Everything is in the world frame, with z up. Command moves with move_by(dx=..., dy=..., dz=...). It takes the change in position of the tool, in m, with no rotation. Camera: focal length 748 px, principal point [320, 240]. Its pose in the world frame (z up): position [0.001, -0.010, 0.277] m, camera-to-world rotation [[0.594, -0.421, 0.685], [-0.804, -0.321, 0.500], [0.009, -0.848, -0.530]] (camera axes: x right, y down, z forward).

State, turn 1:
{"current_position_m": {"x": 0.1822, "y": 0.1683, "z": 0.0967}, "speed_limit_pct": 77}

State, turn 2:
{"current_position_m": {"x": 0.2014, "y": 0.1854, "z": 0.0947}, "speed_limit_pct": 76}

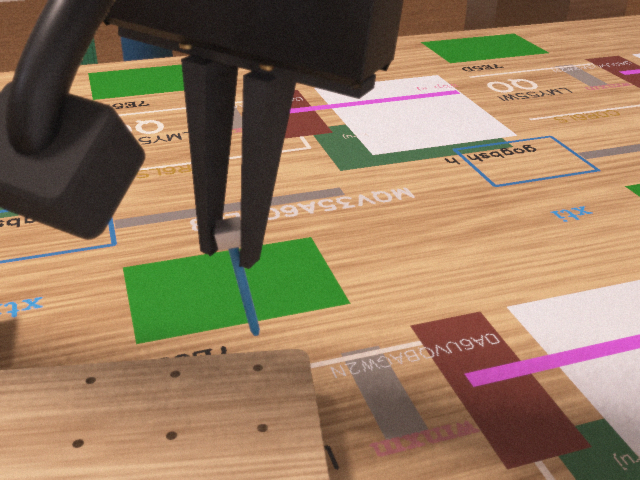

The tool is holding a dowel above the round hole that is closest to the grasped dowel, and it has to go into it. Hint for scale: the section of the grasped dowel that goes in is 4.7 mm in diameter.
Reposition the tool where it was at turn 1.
move_by(dx=-0.0192, dy=-0.0171, dz=0.0020)

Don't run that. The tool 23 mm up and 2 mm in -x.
move_by(dx=-0.0020, dy=0.0000, dz=0.0230)

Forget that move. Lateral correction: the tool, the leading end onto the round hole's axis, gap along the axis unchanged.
move_by(dx=0.0000, dy=0.0000, dz=0.0000)
